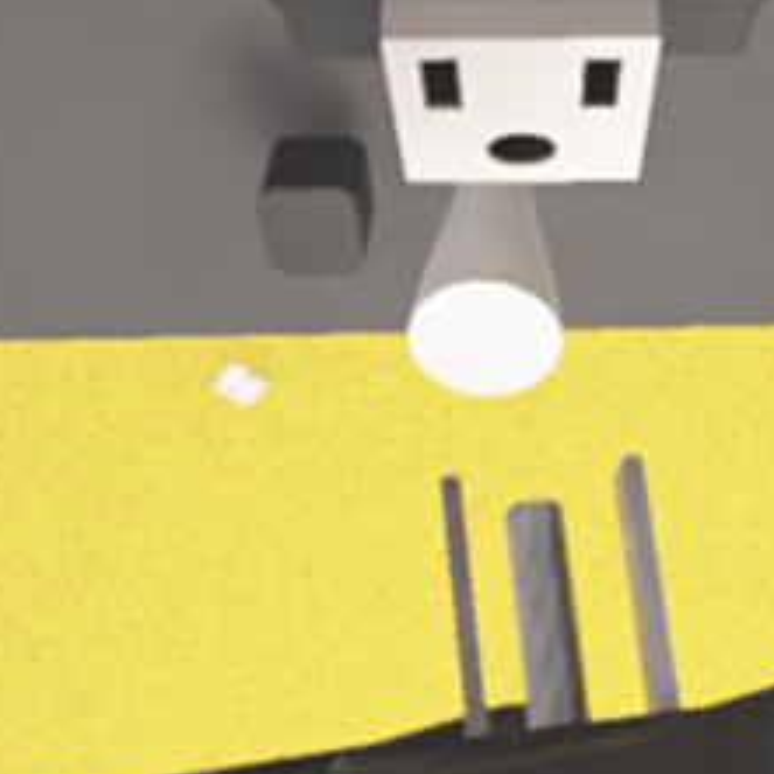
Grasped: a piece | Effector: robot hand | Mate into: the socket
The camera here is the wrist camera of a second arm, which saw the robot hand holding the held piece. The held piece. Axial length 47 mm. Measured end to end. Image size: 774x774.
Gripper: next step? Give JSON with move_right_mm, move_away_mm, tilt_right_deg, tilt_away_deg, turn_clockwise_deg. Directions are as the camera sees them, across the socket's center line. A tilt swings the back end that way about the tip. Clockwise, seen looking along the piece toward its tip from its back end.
{"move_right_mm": -0.8, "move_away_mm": 0.0, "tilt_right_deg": -6, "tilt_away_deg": -1, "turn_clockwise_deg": -2}
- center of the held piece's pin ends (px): x=535, y=488
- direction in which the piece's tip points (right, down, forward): [-0.13, -0.94, 0.31]
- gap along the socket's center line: 31.6 mm
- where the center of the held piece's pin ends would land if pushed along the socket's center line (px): x=530, y=116
